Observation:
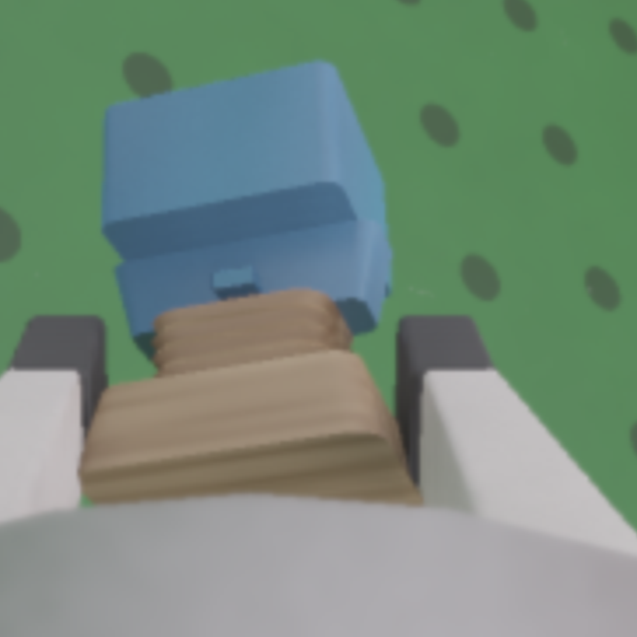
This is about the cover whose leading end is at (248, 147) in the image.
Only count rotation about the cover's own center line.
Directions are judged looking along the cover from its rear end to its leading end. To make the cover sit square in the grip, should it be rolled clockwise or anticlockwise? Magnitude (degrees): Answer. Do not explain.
Clockwise, 17 degrees

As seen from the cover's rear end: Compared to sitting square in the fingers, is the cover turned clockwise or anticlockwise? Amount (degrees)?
Anticlockwise, 17 degrees

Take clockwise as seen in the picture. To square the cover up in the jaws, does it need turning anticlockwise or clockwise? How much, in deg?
Clockwise, 17 degrees
